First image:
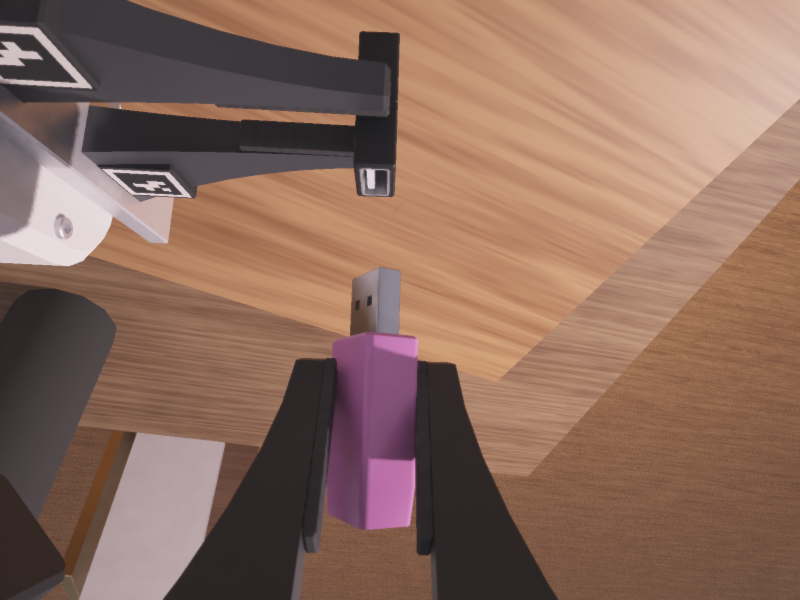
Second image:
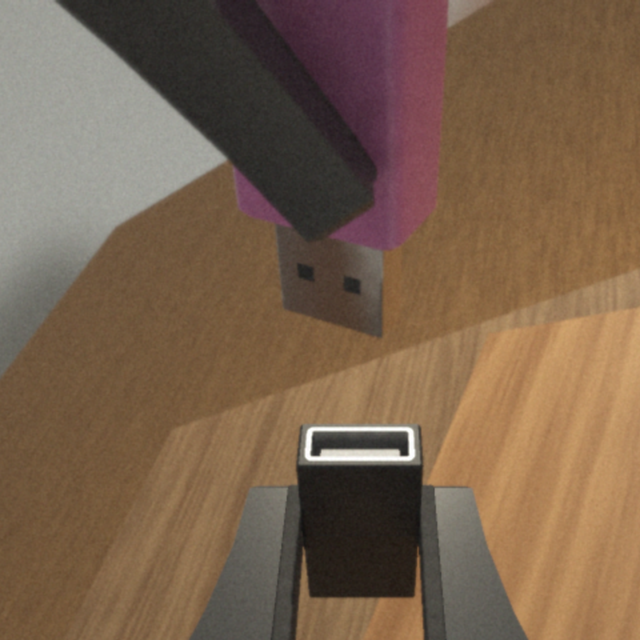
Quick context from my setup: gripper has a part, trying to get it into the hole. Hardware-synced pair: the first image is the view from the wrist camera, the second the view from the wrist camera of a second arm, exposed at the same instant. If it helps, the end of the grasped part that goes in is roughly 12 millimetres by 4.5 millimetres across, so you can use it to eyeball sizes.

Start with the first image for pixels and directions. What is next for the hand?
Turn the part 27 deg counterclockwise, as seen from its back end. Shift the part 0.07 cm left and 0.18 cm away from the camera. Then guide it straight in.

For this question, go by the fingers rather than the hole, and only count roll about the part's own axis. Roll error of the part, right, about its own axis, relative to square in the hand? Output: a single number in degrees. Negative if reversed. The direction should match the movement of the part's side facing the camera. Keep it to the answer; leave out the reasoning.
27

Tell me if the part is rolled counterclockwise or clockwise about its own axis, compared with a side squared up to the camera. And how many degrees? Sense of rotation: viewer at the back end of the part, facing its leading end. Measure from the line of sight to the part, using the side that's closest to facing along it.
25 deg clockwise
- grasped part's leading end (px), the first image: (375, 274)
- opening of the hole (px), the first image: (375, 182)
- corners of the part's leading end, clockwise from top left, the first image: (351, 278), (378, 265), (401, 269), (372, 281)
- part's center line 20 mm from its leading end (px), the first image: (371, 382)
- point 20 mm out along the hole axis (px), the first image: (371, 282)
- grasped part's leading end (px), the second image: (341, 314)
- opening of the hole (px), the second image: (360, 443)
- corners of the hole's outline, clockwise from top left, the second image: (311, 430), (409, 430), (410, 457), (309, 457)
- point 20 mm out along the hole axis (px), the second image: (357, 309)
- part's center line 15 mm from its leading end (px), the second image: (336, 181)
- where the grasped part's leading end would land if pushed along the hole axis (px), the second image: (345, 439)
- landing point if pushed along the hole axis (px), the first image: (379, 179)
